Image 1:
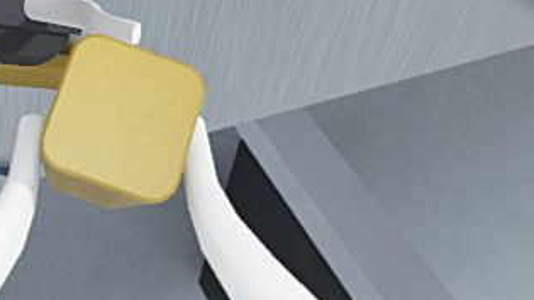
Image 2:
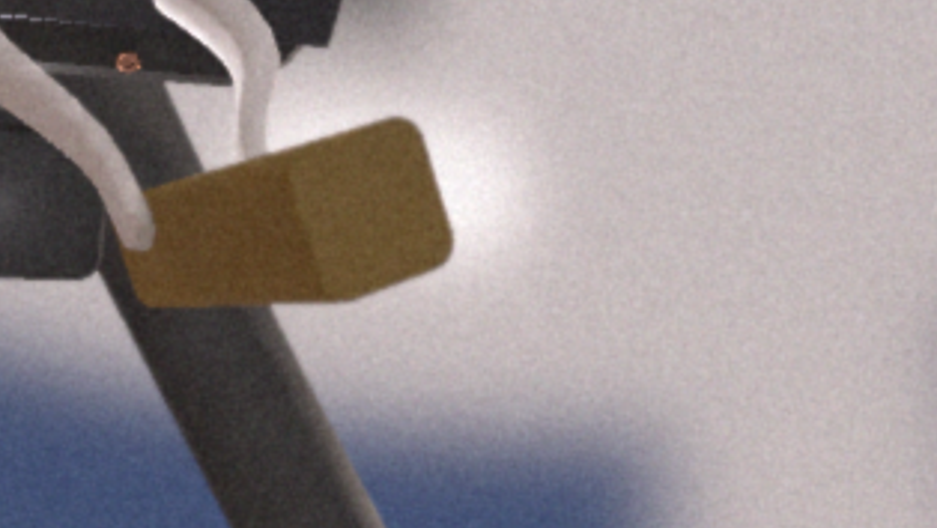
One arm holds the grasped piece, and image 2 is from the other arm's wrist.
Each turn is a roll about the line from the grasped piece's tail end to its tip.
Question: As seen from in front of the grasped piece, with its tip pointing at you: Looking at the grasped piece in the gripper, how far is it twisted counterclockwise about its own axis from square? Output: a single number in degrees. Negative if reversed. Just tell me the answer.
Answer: +19
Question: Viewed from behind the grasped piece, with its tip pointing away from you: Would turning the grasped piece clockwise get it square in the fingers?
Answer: no
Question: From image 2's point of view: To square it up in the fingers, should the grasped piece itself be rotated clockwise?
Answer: yes
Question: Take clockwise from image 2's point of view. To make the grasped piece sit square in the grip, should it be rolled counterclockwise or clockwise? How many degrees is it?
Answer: clockwise, 19°
